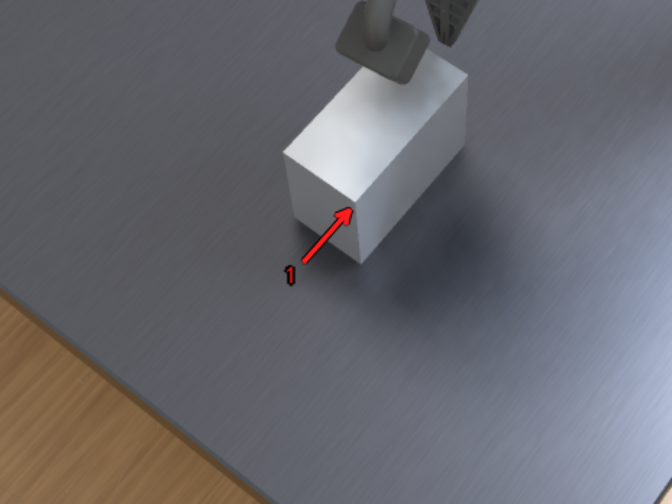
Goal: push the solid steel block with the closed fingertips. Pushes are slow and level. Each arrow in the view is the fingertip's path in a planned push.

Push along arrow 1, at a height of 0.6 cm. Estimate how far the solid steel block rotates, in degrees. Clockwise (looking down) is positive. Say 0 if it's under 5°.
0
